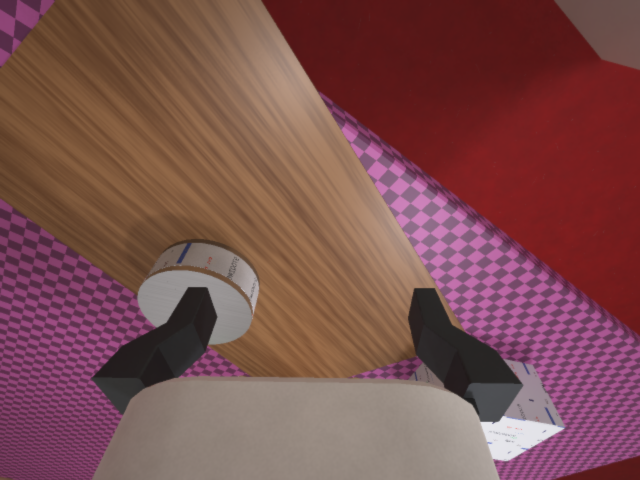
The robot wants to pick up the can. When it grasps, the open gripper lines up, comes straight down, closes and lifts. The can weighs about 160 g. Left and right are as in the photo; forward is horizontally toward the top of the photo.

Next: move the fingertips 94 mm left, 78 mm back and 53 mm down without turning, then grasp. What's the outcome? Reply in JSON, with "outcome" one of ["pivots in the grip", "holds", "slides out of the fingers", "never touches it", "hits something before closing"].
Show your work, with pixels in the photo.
Open fingertips: (130, 315) and (251, 316)
Their height above the table: 40 mm
Way in: clear.
Between the pads: nothing. They close 5 mm short of it.
Answer: {"outcome": "never touches it"}
